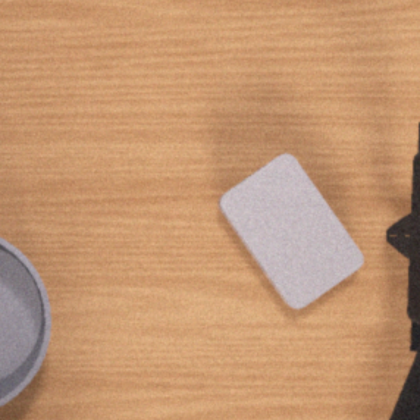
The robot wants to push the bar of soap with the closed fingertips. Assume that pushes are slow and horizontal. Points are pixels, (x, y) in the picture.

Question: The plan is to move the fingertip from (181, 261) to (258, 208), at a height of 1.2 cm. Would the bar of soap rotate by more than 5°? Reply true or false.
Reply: true

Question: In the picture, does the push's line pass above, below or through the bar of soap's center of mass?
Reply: Above it

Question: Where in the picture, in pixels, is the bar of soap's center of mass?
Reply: (289, 231)

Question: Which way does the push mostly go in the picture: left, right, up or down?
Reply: right
